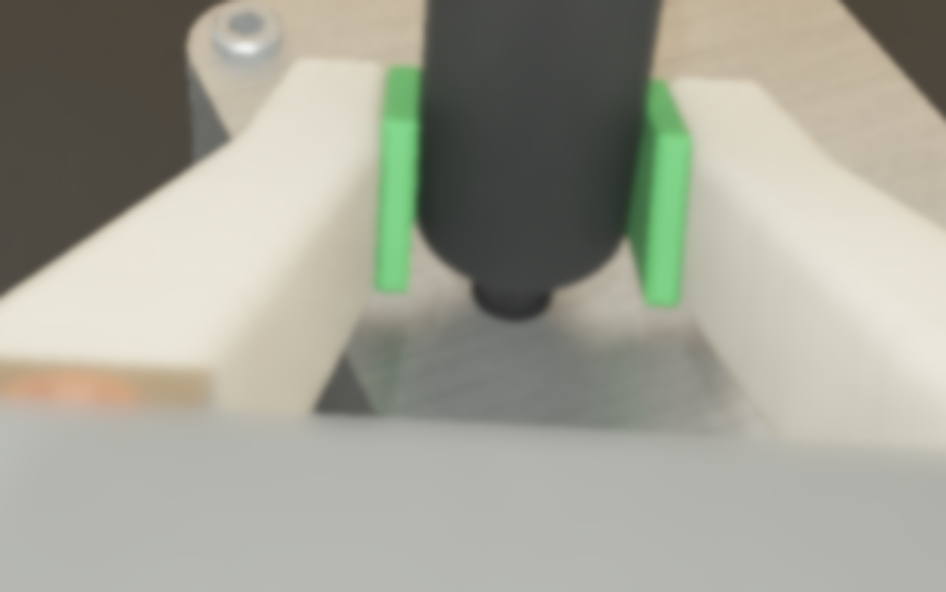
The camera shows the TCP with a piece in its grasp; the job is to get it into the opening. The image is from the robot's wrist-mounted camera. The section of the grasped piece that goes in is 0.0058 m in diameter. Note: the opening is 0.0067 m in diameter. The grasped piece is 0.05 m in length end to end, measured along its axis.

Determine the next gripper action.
It's lined up and straight, so guide it straight in.
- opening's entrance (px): (512,289)
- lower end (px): (512,285)
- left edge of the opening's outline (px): (470,285)
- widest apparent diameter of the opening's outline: 84 px
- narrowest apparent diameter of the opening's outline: 64 px
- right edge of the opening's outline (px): (554,294)
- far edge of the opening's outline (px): (515,258)
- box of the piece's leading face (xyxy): [483, 263, 542, 308]
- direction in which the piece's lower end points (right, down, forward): [-0.03, 0.72, 0.69]
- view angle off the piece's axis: 41.2 deg
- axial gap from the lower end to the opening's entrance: 0.6 mm
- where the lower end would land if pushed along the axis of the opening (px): (512,290)
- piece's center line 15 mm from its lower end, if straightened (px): (526,151)
